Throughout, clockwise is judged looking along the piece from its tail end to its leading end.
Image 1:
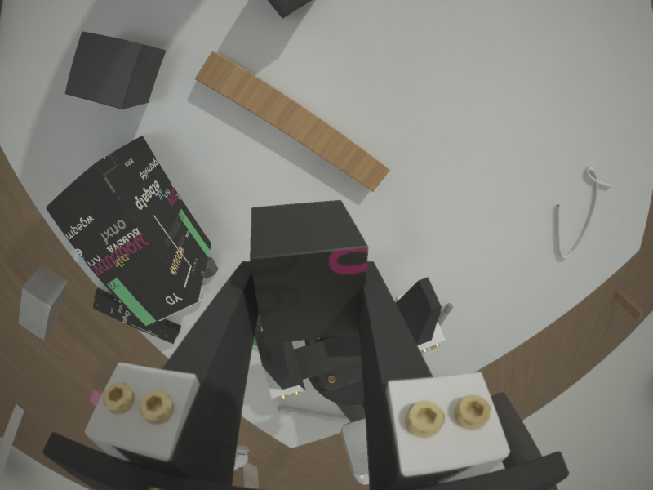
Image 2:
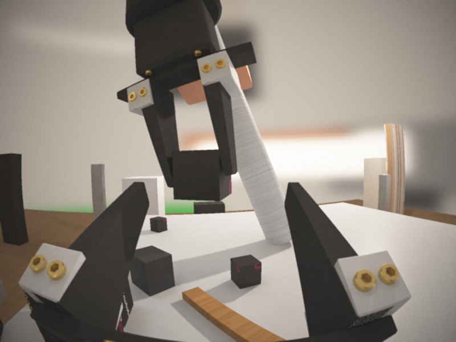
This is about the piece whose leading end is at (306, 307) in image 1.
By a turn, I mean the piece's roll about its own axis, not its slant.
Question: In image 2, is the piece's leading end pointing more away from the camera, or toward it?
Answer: toward

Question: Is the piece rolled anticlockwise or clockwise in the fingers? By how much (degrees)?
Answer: 11° anticlockwise
